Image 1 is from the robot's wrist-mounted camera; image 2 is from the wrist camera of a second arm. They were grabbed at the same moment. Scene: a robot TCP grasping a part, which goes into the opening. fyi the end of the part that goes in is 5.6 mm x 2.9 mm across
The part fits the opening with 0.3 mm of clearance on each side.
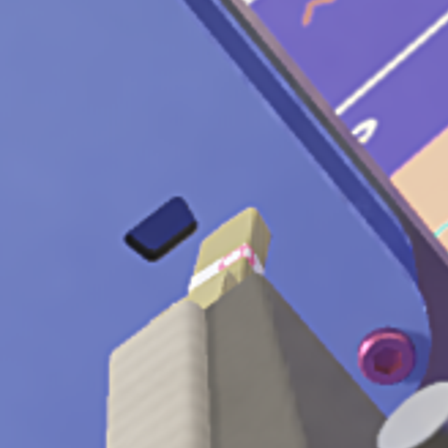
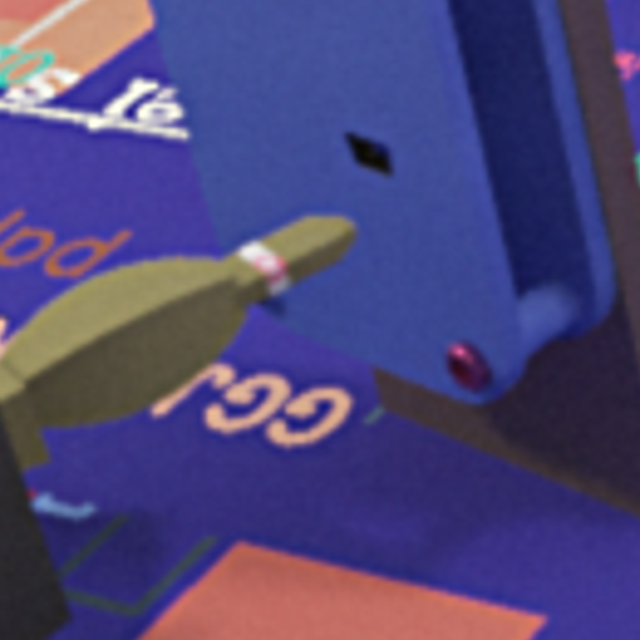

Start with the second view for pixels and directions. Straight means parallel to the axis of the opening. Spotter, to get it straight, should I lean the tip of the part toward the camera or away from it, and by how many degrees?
Away from the camera, 10°

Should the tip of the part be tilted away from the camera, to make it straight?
Yes

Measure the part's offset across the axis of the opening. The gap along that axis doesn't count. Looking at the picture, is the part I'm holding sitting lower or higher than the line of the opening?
lower

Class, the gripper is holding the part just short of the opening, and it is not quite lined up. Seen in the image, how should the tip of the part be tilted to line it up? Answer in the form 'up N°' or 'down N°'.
up 6°

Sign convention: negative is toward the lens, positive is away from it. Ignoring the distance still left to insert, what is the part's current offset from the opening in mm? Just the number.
-7

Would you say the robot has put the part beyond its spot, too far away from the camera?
No

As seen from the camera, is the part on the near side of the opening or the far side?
near
